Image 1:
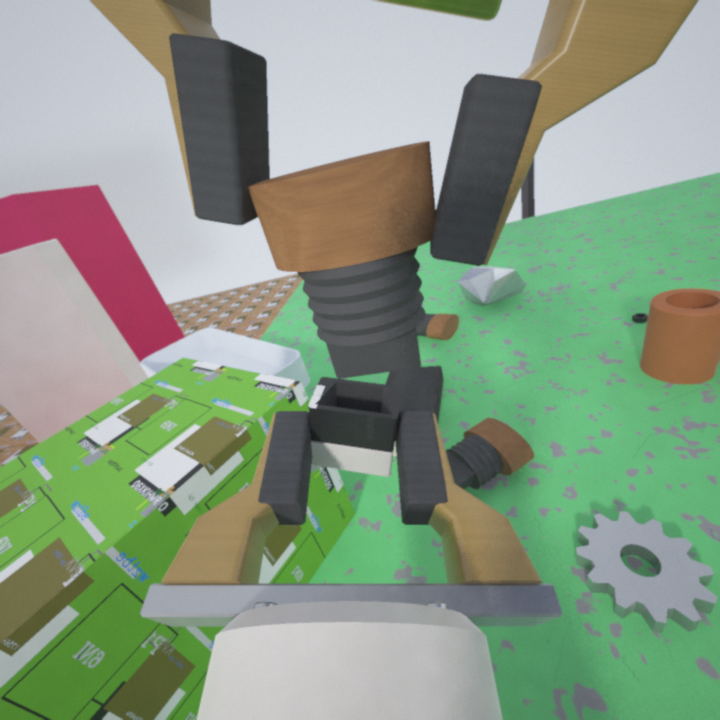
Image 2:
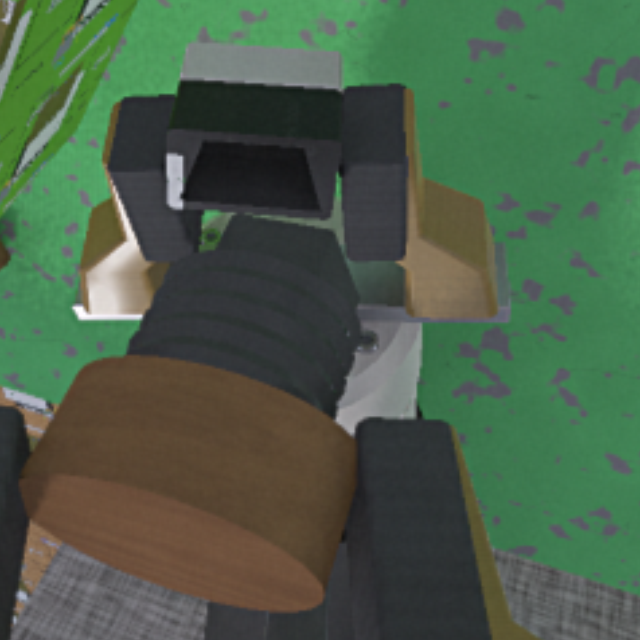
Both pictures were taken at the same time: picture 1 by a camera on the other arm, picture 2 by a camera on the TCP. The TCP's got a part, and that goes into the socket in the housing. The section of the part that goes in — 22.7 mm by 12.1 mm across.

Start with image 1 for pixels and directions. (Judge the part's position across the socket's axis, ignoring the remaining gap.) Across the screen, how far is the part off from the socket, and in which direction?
5.9 mm to the right

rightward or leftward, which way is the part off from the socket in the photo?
rightward

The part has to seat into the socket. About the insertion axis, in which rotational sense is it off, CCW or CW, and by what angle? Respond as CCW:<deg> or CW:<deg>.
CCW:6

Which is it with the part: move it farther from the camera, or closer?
Move it farther from the camera, 2.1 mm.

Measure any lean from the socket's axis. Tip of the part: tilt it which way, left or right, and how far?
14° to the left
